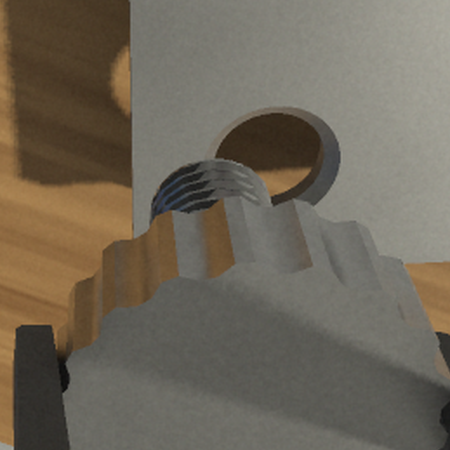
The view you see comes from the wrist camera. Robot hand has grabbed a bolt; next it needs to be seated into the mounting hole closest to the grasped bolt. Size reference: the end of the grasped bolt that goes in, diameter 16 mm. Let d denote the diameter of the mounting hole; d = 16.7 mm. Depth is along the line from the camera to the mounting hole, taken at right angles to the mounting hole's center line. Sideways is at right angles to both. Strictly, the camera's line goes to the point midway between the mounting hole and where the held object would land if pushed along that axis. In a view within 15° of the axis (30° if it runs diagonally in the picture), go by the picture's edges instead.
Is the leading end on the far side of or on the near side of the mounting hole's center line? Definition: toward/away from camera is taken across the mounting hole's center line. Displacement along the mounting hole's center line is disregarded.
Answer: Near side
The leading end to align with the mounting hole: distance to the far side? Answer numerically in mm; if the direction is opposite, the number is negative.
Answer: 10.6
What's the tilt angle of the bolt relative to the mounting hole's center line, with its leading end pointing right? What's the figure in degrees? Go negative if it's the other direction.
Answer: 1
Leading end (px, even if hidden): (208,208)
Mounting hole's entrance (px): (269,167)
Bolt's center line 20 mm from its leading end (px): (222,291)
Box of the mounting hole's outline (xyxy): [215, 118, 326, 213]
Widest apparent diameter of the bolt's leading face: 112 px
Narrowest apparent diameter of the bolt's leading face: 92 px
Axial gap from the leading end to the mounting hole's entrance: 25.0 mm
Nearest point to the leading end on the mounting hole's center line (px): (296,252)
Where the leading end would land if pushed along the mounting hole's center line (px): (192,128)
